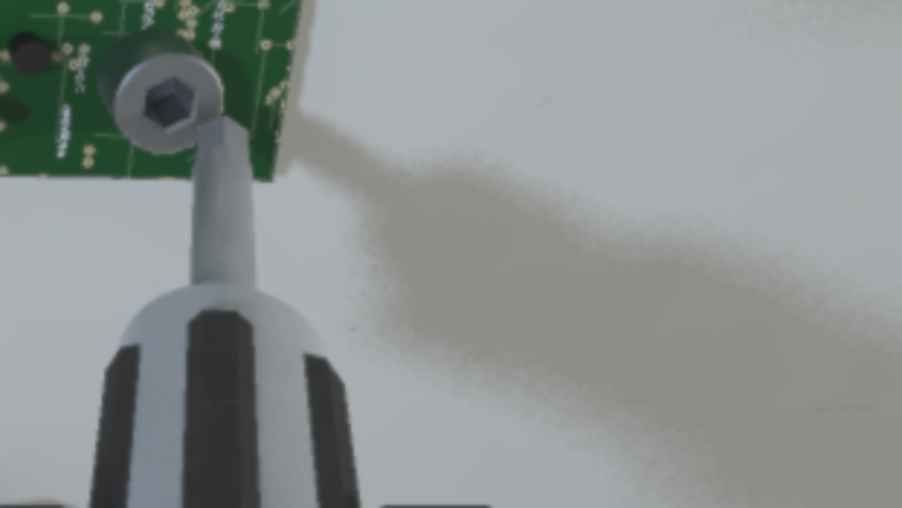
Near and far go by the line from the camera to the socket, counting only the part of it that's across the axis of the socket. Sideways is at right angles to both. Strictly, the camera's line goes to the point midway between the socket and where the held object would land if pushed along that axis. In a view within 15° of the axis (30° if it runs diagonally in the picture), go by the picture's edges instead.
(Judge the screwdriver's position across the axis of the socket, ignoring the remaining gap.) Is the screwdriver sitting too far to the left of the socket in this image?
No
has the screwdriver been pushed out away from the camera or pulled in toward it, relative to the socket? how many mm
pushed out away from the camera, 6.8 mm
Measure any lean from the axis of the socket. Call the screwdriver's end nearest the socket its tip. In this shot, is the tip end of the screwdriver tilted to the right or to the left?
It's tilted to the right.
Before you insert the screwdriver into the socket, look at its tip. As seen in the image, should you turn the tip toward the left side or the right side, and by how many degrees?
The left side, 13 degrees
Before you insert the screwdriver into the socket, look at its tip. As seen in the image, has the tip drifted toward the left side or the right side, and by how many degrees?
The right side, 13 degrees
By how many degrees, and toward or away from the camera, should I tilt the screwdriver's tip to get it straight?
13 degrees, toward the camera.
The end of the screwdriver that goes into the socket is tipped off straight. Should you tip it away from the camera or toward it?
toward
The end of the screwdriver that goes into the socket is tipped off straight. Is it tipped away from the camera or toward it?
away
